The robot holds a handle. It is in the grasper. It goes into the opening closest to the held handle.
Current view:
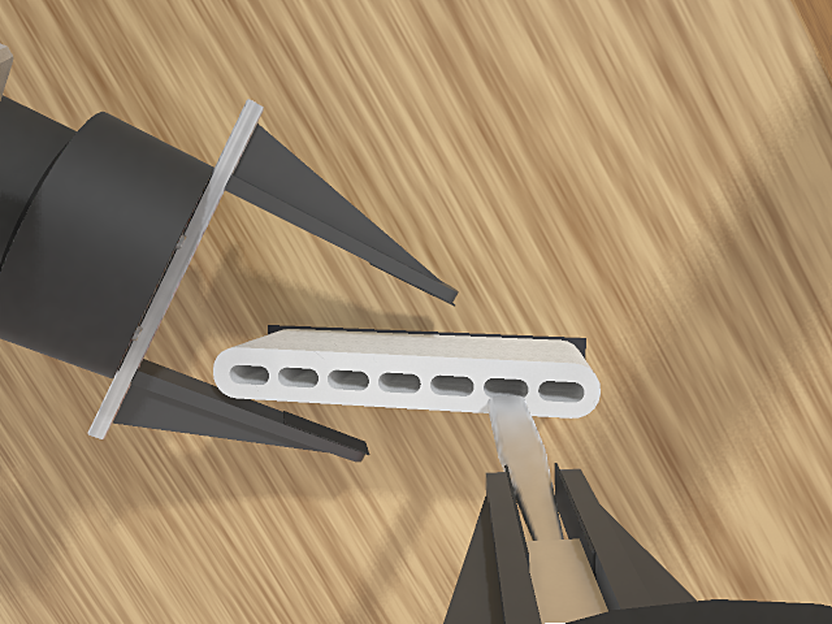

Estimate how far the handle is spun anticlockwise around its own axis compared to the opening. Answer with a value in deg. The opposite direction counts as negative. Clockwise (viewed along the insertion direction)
5

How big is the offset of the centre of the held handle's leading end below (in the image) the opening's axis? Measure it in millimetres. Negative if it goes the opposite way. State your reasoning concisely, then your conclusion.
Leading end at (505, 399), opening at (505, 388)
Gap along the axis ≈ 0.6 mm
Pushed straight in, it lands at (505, 399)
Its miss has a component of 10.5 px toward the bottom of the picture
Scale that way ≈ 2.87 px/mm
Offset = 10.5 / 2.87 = 3.7 mm
=> 3.7

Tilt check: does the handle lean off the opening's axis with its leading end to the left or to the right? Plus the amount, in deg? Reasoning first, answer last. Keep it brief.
Leading end at (505, 399)
50 mm back along its center line: (523, 460)
If it were straight, that would be at (503, 444)
The difference has a component of 20.8 px to the right
At about 3.86 px/mm, that's 20.8 / 3.86 = 5.4 mm
Its tail end leans asin(5.4 / 50) = 6° that way, so its leading end points to the left
=> 6 deg left

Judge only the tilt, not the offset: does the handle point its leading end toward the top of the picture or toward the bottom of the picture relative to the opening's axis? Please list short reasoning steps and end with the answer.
Leading end at (505, 399)
50 mm back along its center line: (523, 460)
If it were straight, that would be at (503, 444)
The difference has a component of 15.8 px toward the bottom of the picture
At about 3.71 px/mm, that's 15.8 / 3.71 = 4.3 mm
Its tail end leans asin(4.3 / 50) = 5° that way, so its leading end points toward the top of the picture
=> up

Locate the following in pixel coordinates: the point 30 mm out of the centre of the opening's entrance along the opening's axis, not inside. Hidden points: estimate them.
(505, 410)

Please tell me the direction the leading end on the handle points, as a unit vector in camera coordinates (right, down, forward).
[0.04, -0.18, 0.98]

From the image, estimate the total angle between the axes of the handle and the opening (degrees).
8
